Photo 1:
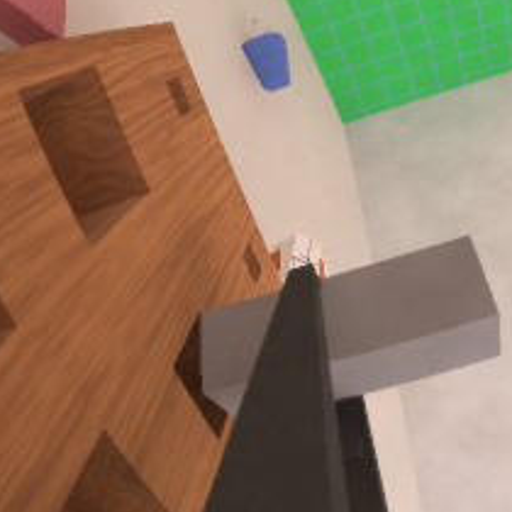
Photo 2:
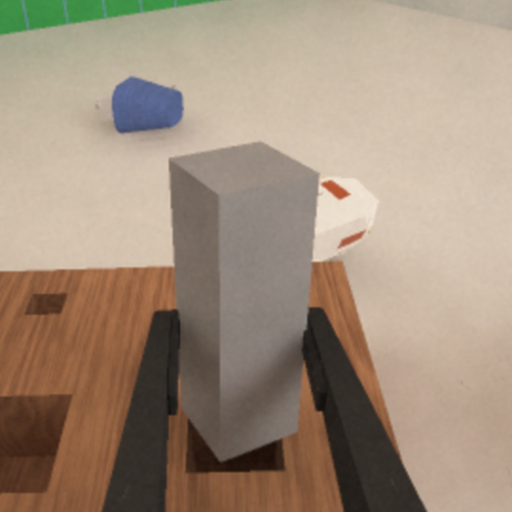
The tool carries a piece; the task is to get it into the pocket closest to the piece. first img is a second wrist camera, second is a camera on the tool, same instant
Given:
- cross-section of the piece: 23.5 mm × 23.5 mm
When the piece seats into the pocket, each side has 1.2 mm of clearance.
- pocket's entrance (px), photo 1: [208, 374]
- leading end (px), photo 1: [221, 368]
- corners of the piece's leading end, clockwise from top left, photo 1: [200, 311], [237, 349], [241, 422], [202, 392]
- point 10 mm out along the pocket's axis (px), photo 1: [241, 367]
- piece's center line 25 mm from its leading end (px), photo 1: [308, 347]
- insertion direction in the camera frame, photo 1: [-0.94, 0.30, 0.18]
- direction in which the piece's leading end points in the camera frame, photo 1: [-0.95, 0.29, 0.12]
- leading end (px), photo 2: [237, 419]
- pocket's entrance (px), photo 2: [234, 435]
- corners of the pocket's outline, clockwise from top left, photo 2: [188, 403], [277, 401], [285, 470], [185, 473]
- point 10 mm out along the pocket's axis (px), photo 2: [233, 409]
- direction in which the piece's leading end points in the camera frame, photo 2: [0.01, 0.82, 0.57]
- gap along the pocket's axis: 2 mm
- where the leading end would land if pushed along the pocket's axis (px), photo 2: [238, 426]
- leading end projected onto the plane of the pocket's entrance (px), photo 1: [213, 370]
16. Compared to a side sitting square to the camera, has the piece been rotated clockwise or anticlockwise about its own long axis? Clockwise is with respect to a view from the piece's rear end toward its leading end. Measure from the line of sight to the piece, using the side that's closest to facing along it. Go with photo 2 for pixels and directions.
anticlockwise
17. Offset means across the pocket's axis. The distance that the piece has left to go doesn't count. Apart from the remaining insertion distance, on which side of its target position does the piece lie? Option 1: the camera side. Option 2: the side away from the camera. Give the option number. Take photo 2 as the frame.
2
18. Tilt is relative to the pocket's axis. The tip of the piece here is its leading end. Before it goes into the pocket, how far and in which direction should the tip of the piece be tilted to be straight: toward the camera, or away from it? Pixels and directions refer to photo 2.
2.9° away from the camera
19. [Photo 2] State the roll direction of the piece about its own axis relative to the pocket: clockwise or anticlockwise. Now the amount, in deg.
27.9° anticlockwise
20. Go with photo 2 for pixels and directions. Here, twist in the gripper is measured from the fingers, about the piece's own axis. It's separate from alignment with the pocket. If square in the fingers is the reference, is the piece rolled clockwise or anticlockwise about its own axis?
anticlockwise
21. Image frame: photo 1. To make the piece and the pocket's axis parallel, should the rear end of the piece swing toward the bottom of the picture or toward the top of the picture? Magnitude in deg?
0.2° down
